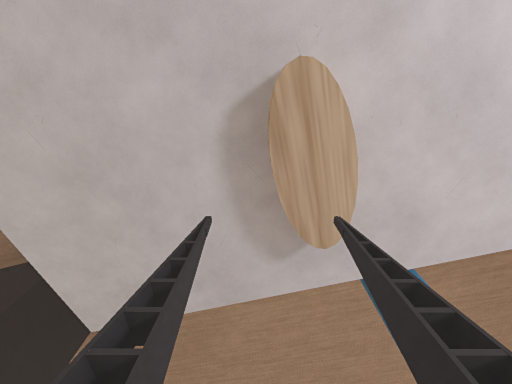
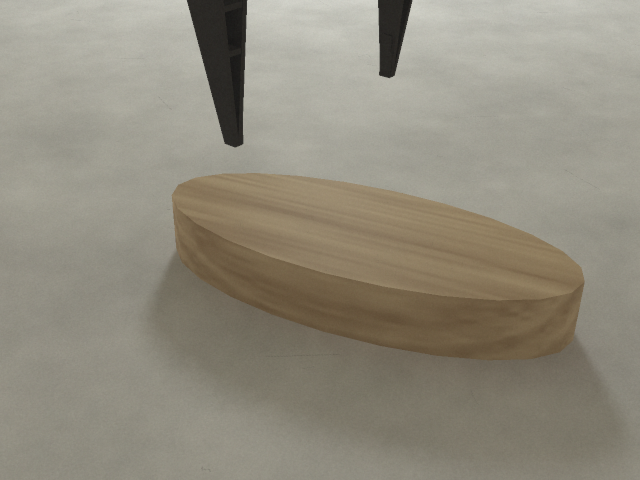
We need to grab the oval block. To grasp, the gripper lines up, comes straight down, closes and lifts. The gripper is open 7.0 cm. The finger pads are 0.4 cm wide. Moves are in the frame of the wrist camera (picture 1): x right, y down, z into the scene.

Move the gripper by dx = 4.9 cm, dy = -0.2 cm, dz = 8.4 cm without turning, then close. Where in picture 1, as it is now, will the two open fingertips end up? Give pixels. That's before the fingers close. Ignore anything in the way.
(281, 205) and (353, 205)

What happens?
It's held firmly, and lifts cleanly.
